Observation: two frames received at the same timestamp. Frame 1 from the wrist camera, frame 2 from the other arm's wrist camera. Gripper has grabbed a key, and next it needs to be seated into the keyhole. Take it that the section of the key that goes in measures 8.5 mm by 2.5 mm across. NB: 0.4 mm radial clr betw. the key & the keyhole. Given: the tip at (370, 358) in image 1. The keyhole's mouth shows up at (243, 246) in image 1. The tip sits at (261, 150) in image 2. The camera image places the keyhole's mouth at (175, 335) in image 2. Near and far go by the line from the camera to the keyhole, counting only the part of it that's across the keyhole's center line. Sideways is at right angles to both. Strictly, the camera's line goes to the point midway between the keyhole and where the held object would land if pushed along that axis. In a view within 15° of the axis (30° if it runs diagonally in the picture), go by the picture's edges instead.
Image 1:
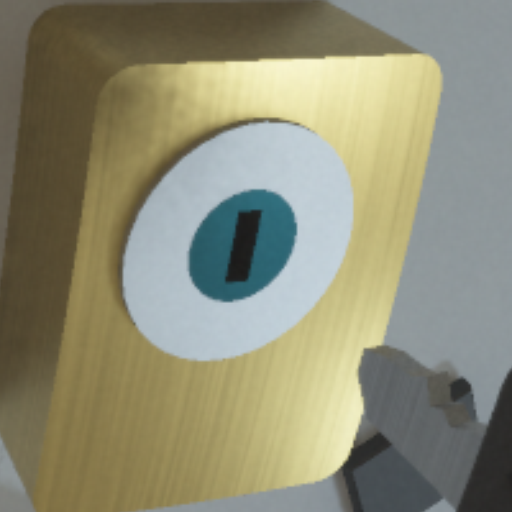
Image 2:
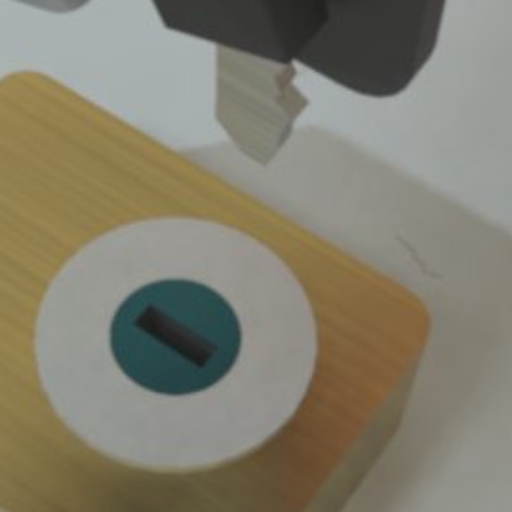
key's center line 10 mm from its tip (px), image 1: (432, 416)
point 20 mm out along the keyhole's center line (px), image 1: (327, 331)
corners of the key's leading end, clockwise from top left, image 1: (363, 348), (384, 344), (377, 368), (356, 372)
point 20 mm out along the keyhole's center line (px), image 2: (177, 238)
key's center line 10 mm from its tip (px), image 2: (265, 84)
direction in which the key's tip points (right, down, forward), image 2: [0.03, 0.52, 0.85]
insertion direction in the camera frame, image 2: [0.01, 0.55, 0.84]
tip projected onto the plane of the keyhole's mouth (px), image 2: (243, 331)
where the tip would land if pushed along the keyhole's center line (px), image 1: (215, 205)

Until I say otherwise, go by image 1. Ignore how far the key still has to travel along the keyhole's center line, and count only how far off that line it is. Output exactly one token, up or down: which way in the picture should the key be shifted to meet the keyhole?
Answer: down

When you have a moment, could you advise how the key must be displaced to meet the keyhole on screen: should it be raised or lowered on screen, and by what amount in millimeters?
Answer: Lowered, 1.1 mm

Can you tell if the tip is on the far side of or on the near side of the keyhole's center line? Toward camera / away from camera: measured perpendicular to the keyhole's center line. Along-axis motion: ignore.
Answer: near side

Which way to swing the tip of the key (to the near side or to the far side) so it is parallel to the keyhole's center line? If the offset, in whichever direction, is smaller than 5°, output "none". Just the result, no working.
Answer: none
